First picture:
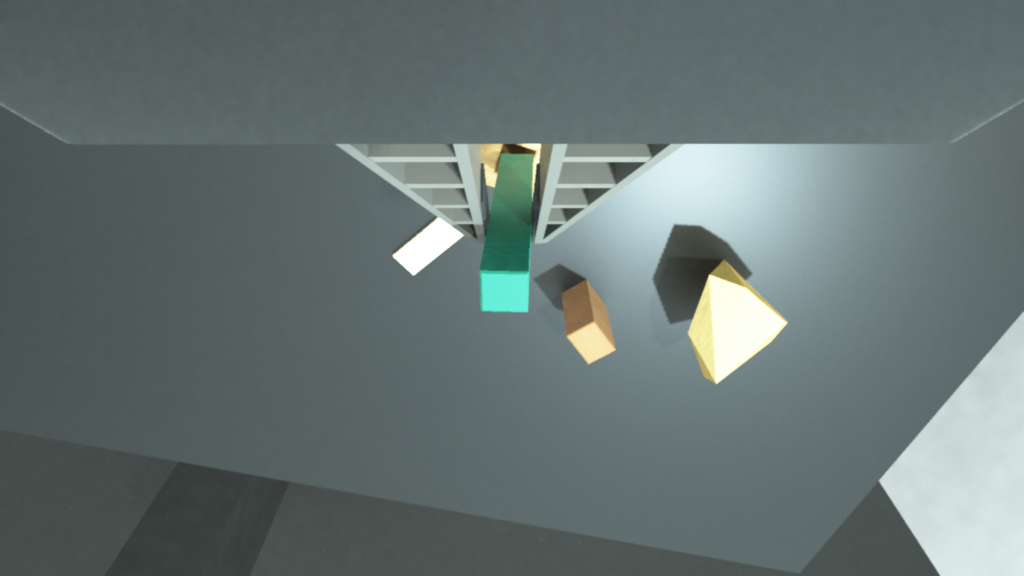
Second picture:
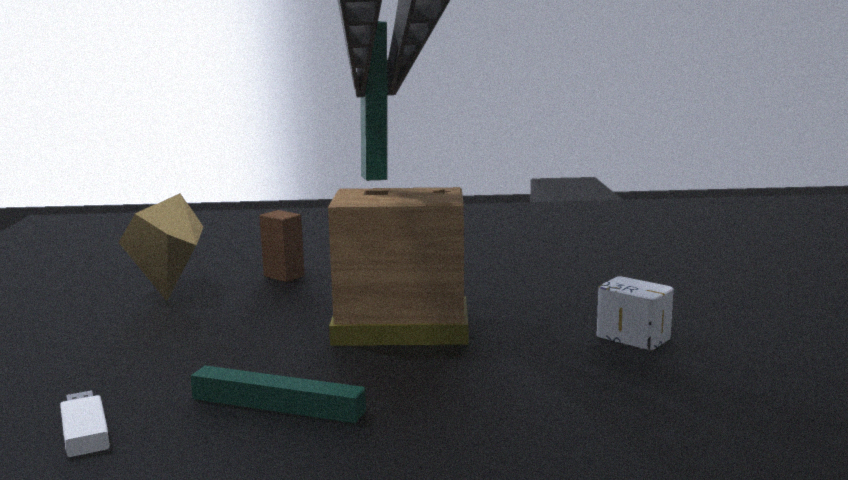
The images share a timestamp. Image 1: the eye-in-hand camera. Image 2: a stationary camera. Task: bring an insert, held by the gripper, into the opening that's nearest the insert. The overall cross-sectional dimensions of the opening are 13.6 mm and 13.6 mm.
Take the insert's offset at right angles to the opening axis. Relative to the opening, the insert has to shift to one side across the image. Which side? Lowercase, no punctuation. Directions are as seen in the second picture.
right

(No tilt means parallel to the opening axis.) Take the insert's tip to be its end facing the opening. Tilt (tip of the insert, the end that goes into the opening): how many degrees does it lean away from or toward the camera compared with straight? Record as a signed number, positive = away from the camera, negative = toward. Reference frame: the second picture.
-2°

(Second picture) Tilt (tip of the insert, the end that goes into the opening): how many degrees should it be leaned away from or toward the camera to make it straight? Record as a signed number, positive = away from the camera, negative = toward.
2°

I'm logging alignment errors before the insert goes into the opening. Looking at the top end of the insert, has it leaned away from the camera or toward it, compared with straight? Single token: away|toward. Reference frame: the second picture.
away
